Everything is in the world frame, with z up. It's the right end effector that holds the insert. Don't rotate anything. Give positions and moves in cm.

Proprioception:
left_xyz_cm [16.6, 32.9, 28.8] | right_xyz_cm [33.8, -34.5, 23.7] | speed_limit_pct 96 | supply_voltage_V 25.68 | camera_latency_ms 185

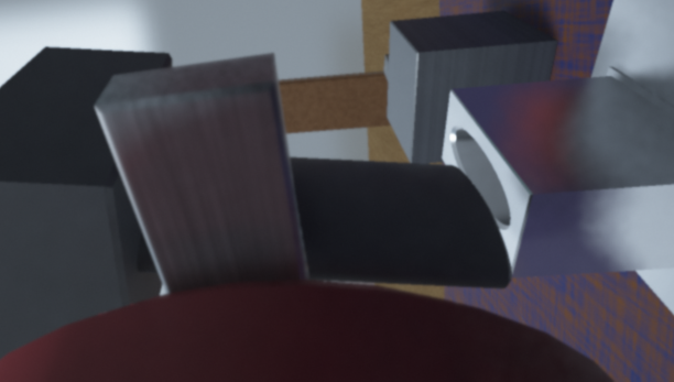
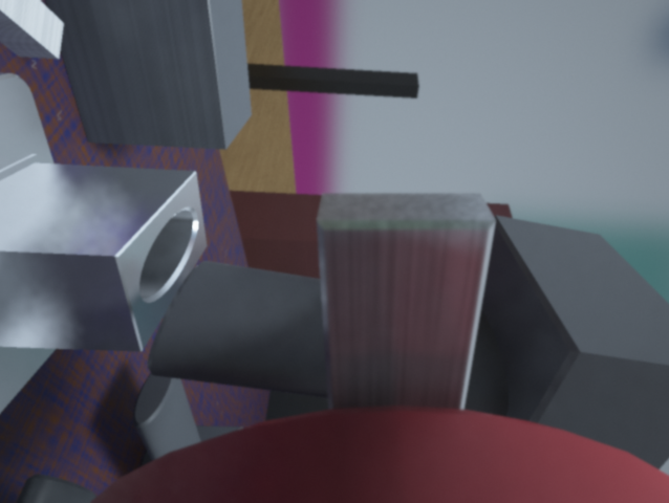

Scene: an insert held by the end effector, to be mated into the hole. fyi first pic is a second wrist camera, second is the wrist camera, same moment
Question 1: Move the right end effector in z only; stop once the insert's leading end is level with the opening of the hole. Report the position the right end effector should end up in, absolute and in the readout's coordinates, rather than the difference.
[33.8, -34.5, 22.9]

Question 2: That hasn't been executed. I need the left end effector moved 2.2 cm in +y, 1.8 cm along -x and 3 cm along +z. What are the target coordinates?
[14.8, 35.1, 31.8]
